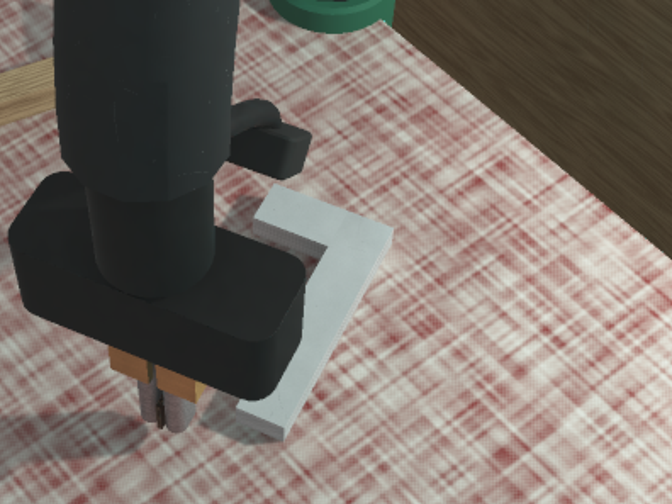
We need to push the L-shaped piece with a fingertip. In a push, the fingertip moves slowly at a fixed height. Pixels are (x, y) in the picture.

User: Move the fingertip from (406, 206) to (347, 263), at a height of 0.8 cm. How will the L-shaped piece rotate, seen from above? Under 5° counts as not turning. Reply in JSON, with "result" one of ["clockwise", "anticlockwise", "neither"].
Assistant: {"result": "neither"}
